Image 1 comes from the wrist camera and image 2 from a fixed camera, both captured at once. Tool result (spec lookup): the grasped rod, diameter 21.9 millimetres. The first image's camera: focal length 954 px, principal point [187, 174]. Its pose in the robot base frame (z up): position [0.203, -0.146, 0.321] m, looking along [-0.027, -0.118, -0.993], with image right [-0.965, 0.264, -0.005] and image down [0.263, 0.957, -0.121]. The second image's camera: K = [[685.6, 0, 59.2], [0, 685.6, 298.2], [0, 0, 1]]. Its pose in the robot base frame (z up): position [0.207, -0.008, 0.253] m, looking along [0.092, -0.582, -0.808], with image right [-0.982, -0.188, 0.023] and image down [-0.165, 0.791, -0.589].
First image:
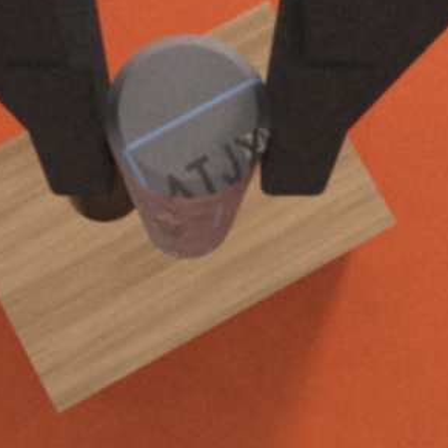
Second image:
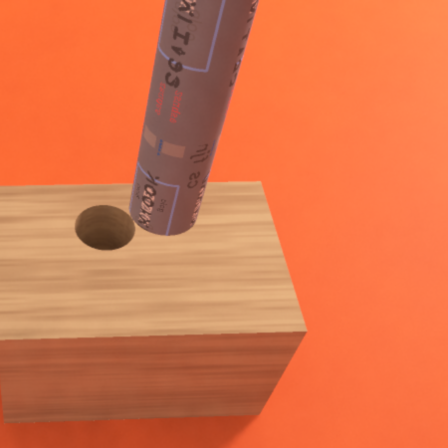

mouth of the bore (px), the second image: [104, 227]

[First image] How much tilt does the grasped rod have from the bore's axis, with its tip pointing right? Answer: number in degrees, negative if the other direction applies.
0
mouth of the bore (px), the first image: [104, 180]
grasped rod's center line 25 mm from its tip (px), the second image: [175, 154]
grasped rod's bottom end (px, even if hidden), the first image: [187, 214]
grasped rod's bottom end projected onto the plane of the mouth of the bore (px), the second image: [150, 270]
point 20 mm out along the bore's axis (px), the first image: [97, 171]

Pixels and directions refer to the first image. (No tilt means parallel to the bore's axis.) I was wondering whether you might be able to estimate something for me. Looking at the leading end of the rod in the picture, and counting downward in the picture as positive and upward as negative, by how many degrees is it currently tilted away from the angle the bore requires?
+2°
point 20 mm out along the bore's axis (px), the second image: [109, 188]
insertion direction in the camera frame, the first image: [0.00, 0.12, 0.99]
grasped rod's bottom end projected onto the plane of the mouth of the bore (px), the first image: [188, 222]

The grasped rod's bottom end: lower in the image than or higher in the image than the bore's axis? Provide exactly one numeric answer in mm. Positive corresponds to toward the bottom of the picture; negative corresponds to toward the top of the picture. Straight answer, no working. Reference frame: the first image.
11.4
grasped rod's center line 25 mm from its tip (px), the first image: [187, 200]
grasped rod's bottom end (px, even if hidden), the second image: [162, 215]

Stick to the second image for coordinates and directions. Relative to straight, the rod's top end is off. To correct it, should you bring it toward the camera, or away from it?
toward
